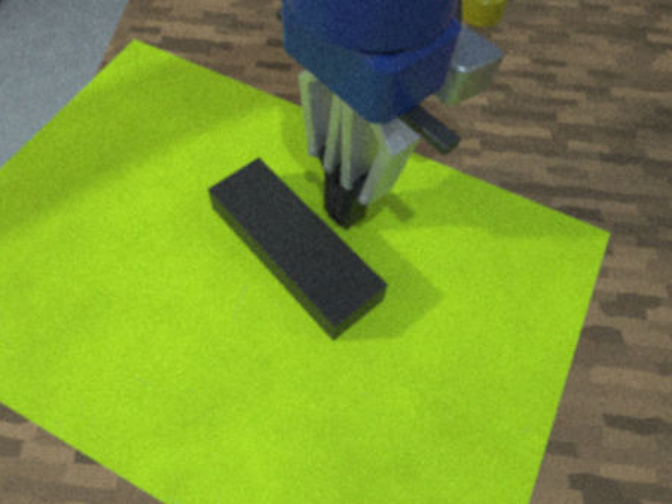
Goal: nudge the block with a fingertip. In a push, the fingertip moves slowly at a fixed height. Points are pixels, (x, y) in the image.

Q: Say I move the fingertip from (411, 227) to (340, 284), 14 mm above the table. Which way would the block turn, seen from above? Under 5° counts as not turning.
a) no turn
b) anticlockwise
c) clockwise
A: c
